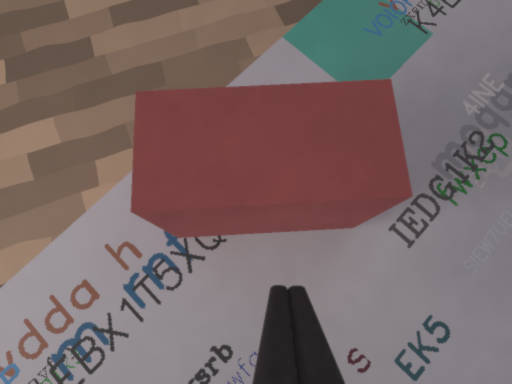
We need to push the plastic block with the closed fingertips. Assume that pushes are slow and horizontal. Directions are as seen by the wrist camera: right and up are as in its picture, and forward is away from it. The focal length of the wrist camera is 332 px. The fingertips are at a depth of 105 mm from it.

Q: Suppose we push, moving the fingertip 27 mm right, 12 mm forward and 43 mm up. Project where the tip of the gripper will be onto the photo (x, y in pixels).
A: (361, 168)

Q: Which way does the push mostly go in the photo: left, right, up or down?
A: up

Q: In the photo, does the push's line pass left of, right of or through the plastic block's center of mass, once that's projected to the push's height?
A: Right of it

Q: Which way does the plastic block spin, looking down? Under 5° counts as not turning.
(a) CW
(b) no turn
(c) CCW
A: c
